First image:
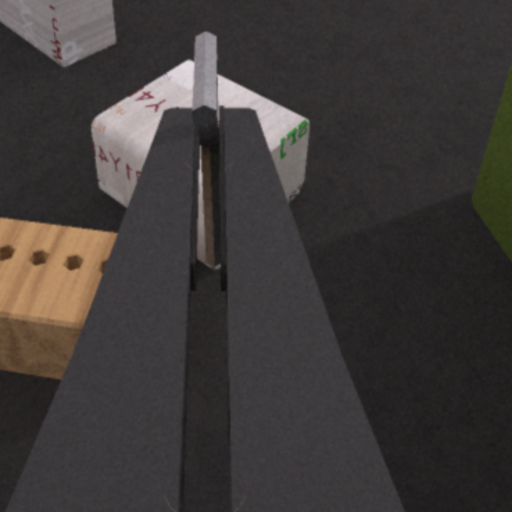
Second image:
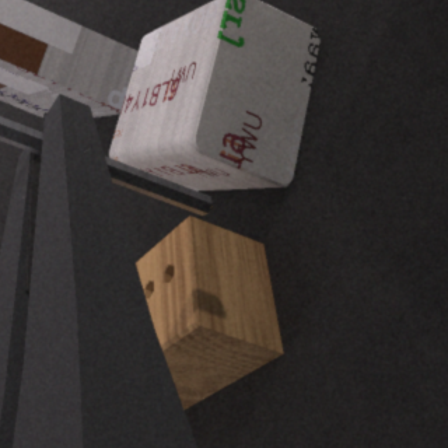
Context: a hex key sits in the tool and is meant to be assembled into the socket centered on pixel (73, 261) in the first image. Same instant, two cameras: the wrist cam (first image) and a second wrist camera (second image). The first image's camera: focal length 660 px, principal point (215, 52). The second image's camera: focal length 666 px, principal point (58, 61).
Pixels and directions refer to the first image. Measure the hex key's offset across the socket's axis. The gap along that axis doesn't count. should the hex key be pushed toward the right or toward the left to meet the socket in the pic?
toward the left
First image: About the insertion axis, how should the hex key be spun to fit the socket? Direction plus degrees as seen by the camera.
CW 9°
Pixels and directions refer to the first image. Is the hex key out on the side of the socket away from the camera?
No
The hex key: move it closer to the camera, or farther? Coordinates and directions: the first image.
Farther
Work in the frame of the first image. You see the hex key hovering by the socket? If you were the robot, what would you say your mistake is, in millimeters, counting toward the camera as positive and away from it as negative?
+10.4 mm
